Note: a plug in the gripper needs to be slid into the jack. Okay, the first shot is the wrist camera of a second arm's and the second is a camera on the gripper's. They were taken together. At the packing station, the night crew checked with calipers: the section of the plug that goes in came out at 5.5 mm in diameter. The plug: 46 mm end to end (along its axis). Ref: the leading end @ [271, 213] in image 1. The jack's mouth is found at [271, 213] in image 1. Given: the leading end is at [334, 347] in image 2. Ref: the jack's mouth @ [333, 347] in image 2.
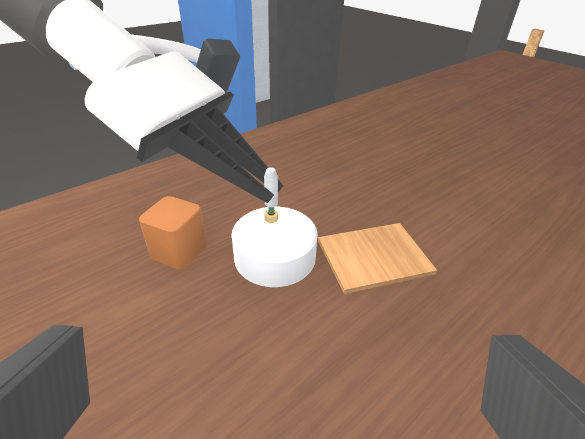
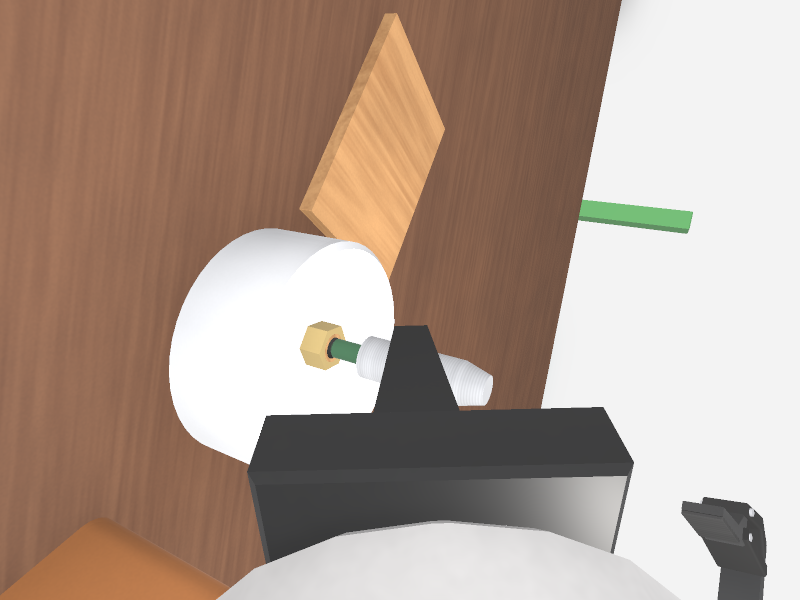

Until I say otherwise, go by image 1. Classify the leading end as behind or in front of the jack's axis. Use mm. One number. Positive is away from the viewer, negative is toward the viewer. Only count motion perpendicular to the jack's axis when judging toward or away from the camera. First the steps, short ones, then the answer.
Image 1: leading end at [271, 213], jack at [271, 213]
Image 2: leading end at [334, 347], jack at [333, 347]
Let g be the gap along the axis, d the offset away from image 1's camera, and s the offset to the right in image 1
s ≈ 0.3 mm
In image 1 it looks 0.0 mm out along the axis: 0.79 g + 0.61 d = 0.0
In image 2 it looks 0.2 mm out along the axis: 0.85 g - 0.48 d + 0.19 s = 0.2
Solving: g = 0.1 mm, d = -0.1 mm
Final answer: -0.1
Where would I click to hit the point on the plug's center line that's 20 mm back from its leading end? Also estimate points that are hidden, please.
[271, 195]
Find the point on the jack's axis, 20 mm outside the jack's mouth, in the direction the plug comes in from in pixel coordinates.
[270, 195]
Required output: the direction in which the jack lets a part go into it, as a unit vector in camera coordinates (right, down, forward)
[-0.02, 0.78, 0.62]
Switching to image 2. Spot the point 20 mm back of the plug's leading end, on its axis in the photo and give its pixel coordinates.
[396, 364]
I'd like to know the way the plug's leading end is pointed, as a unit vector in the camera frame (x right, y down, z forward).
[-0.88, -0.19, 0.44]
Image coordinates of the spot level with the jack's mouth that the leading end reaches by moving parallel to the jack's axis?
[333, 347]
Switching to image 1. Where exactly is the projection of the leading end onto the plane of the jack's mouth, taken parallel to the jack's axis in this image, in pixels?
[271, 213]
